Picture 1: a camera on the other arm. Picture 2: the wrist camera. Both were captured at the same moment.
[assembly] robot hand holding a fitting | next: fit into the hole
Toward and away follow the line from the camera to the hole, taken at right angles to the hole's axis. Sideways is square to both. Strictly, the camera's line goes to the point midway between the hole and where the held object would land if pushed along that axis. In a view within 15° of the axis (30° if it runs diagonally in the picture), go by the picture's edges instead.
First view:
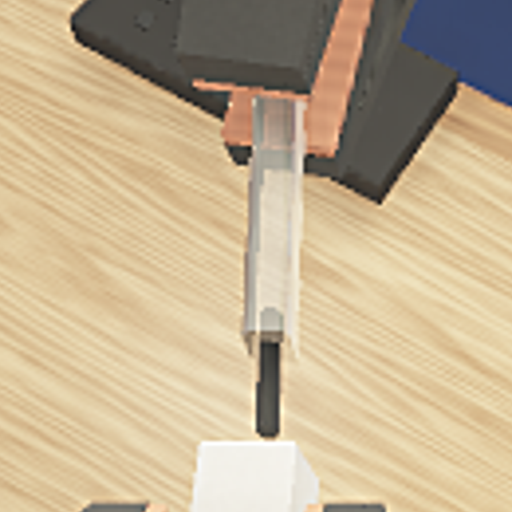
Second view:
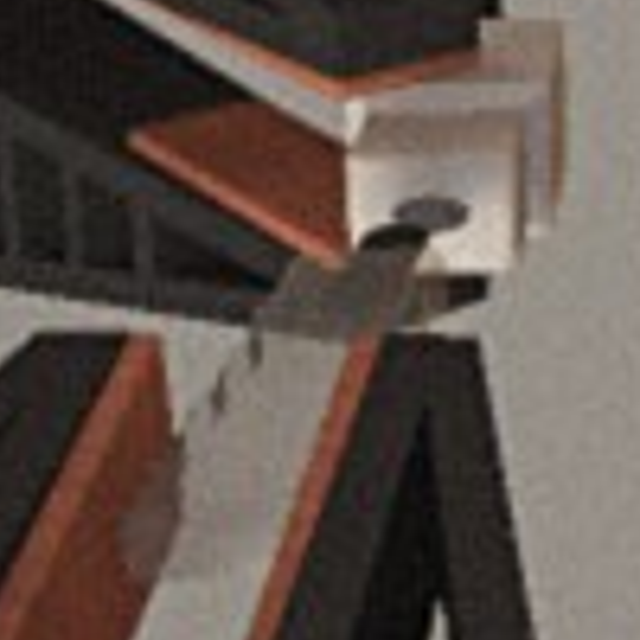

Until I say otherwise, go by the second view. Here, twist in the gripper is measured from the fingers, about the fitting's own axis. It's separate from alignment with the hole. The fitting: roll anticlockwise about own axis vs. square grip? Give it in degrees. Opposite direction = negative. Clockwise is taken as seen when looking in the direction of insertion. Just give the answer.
5

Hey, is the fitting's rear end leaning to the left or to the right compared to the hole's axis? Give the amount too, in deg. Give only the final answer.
4 degrees left

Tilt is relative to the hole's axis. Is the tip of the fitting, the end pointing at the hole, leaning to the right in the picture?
Yes

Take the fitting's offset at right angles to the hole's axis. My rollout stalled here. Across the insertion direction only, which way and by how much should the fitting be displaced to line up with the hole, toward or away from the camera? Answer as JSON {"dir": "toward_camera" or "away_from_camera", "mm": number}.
{"dir": "toward_camera", "mm": 1}

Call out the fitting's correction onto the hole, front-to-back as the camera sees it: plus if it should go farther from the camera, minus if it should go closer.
-1 mm

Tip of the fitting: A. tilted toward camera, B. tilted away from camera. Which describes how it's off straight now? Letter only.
B

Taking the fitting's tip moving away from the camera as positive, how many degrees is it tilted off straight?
2°
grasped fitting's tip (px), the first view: (267, 432)
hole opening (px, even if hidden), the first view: (262, 459)
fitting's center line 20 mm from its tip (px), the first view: (275, 213)
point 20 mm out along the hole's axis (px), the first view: (285, 245)
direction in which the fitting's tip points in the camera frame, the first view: [0.05, 0.92, -0.39]
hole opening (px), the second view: (432, 216)
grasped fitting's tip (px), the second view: (396, 237)
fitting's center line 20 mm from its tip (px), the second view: (316, 371)
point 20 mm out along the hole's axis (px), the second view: (383, 363)
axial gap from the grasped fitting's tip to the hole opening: 2 mm
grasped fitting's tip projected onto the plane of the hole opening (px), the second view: (400, 226)
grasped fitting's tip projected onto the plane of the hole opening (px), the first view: (265, 451)

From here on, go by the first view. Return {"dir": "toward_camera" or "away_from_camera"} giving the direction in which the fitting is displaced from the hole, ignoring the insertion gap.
{"dir": "toward_camera"}
